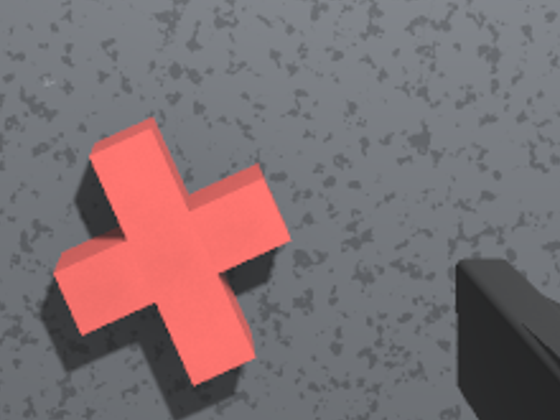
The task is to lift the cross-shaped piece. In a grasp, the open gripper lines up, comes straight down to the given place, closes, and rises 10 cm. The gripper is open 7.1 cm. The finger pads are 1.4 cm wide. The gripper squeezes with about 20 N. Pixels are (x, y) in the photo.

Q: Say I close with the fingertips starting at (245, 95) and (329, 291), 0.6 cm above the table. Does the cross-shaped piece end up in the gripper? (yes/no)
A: yes
